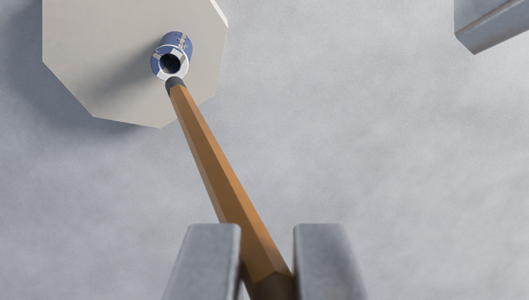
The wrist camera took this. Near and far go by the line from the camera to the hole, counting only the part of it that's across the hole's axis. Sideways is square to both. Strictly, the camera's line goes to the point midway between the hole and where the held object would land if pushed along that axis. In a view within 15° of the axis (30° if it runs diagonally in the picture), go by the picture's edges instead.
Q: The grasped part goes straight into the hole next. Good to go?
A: Not yet. Swing the grasped part's rear end 11 degrees left and 8 degrees to the far side, pivoting on its leading end. Shift the grasped part 4.4 mm left and 1.1 mm to the near side. Then push it straight in.
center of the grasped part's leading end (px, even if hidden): (174, 84)
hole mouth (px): (169, 64)
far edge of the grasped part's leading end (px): (172, 90)
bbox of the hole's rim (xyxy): [158, 53, 180, 74]
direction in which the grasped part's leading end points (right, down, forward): [-0.32, -0.40, 0.86]
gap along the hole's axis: 17.9 mm
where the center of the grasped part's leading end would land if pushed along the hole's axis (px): (178, 70)
